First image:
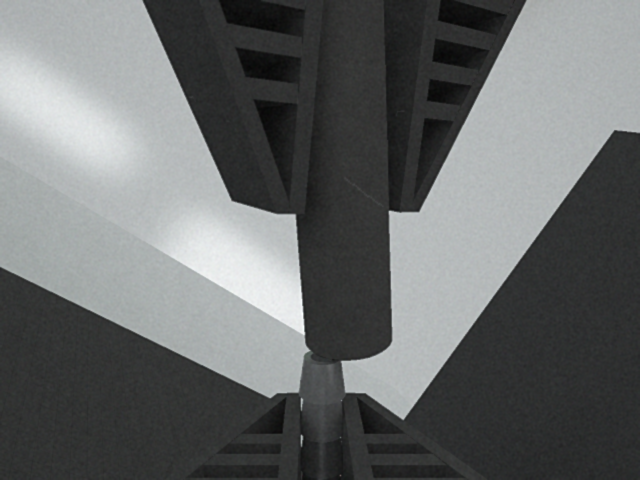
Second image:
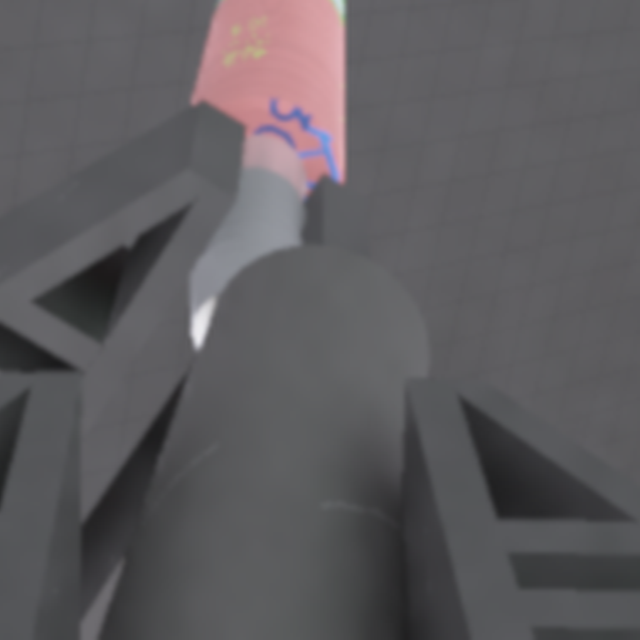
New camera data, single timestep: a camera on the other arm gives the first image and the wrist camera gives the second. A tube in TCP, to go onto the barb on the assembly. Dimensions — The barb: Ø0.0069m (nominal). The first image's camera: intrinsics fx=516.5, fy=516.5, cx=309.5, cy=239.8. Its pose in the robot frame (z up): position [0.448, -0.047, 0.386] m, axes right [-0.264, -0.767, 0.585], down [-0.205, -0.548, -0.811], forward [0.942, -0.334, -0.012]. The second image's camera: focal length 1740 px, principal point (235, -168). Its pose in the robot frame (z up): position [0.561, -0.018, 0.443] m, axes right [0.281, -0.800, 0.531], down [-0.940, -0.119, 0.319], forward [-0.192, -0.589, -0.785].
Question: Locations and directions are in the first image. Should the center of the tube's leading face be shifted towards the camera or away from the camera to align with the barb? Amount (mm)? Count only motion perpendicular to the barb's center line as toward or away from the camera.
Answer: towards, 3 mm

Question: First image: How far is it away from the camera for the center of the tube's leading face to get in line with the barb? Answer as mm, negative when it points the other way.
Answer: -3
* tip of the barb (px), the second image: (239, 332)
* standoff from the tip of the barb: 1 mm
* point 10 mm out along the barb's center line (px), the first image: (322, 290)
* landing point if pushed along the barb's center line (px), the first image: (348, 349)
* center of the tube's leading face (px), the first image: (348, 340)
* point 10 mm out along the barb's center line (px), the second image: (228, 420)
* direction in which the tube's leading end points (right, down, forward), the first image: [0.07, 0.96, 0.26]

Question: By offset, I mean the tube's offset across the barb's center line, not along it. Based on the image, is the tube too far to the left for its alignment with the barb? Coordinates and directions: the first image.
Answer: No

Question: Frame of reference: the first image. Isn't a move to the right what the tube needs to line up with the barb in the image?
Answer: No
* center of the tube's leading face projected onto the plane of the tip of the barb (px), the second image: (318, 334)
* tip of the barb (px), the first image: (322, 356)
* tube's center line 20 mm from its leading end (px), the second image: (273, 552)

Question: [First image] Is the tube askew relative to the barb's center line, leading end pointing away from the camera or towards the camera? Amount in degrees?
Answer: away, 3°

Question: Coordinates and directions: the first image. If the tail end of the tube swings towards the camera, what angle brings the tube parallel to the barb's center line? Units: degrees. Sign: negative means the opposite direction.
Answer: -3
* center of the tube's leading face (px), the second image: (317, 346)
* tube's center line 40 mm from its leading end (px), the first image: (333, 53)

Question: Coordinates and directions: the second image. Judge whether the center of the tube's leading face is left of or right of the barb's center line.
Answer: right

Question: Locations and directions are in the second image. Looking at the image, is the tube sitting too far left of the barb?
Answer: No
